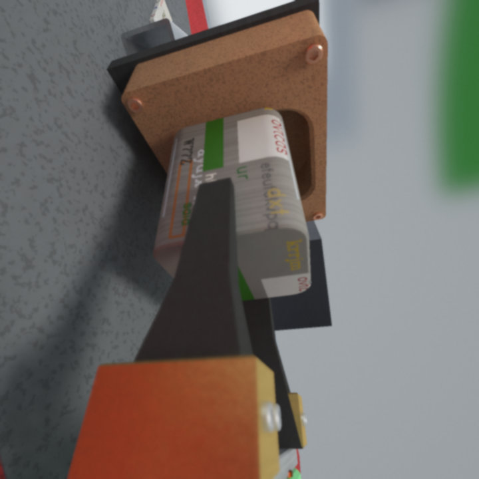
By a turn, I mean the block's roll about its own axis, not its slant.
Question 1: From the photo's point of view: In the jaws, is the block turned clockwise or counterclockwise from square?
clockwise

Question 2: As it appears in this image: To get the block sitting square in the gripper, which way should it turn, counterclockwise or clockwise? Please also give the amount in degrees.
counterclockwise, 2.2°

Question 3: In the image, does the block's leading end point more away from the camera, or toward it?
away
